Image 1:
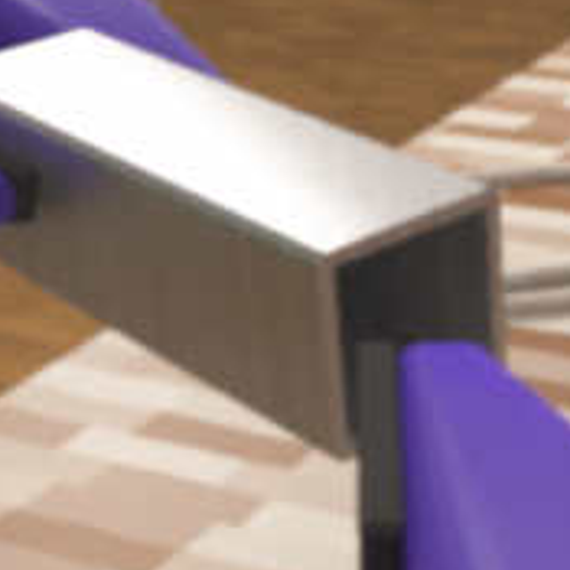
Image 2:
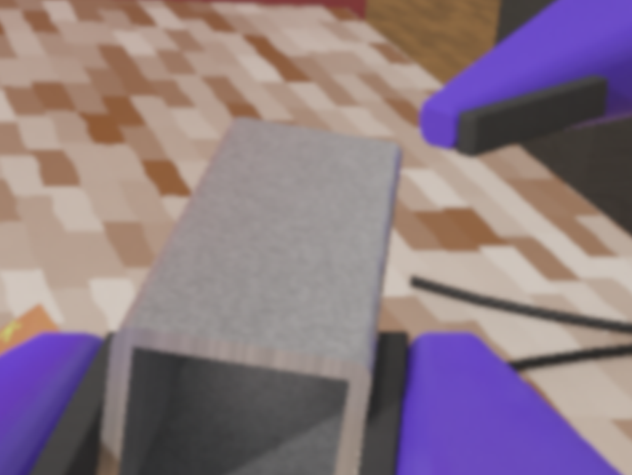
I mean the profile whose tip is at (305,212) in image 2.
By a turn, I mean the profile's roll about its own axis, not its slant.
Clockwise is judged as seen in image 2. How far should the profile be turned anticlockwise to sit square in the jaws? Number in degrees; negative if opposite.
+10
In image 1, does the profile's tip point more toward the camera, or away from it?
Toward
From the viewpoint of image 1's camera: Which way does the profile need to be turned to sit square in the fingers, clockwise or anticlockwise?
Clockwise
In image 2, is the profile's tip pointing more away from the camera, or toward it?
Away
